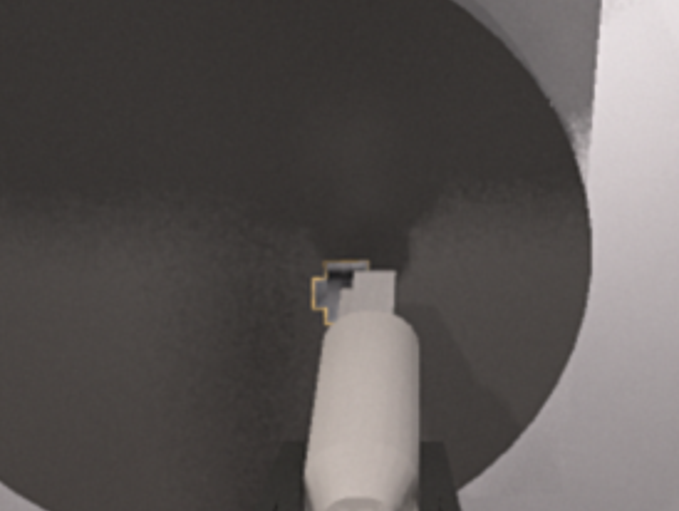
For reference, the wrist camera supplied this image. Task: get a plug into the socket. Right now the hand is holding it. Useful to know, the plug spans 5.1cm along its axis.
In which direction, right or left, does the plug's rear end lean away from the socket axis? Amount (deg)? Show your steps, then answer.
Tip at [374, 301]
30 mm back along its center line: [366, 418]
If it were straight, that would be at [382, 417]
The difference has a component of 15.4 px left
At about 7.15 px/mm, that's 15.4 / 7.15 = 2.2 mm
Its rear end leans asin(2.2 / 30) = 4° that way, so its tip points right
=> left, 4°

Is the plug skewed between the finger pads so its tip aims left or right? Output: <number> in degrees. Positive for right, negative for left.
0

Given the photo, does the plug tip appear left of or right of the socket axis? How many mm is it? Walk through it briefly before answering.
Tip at [374, 301], socket at [347, 292]
Gap along the axis ≈ 10.4 mm
Pushed straight in, it lands at [372, 269]
Its miss has a component of 26.6 px right
Scale that way ≈ 5.67 px/mm
Offset = 26.6 / 5.67 = 4.7 mm
=> right, 4.7 mm

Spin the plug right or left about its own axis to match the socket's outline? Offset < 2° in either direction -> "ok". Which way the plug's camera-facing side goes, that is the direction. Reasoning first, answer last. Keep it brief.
Across its tip, its midline runs from [348, 300] to [401, 301]
Matched to the socket, that would run from [348, 300] to [401, 301]
So it's rolled about 0°
=> ok

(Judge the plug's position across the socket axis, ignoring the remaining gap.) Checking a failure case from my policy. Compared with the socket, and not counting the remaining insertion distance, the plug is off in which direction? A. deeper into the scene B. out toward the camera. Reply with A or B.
B

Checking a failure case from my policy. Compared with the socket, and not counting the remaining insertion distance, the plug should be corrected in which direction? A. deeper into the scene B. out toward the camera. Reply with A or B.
A
